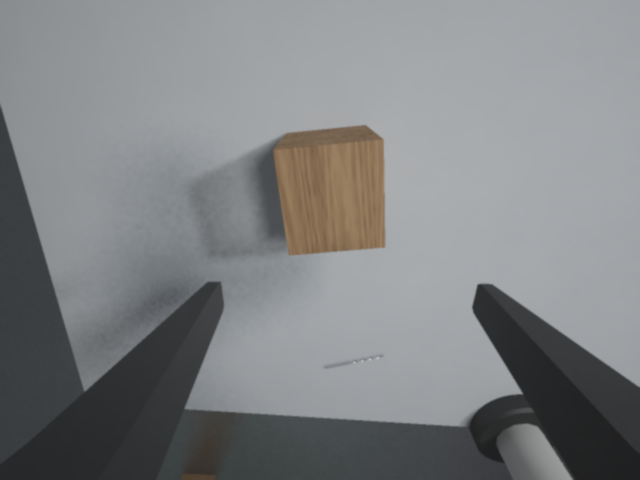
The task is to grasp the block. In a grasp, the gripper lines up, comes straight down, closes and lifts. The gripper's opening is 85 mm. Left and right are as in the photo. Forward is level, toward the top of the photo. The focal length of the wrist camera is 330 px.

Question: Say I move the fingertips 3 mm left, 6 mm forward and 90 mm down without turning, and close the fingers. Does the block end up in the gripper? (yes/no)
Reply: yes
